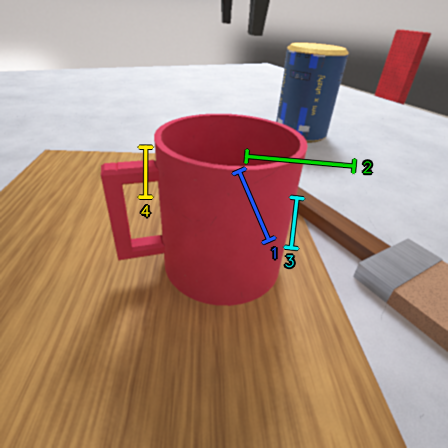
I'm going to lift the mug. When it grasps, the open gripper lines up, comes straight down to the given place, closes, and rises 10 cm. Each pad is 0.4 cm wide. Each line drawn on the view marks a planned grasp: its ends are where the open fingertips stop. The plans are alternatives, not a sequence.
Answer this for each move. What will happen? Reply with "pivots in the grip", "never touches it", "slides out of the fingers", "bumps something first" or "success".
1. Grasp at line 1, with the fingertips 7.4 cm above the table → success
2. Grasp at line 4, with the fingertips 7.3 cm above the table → success
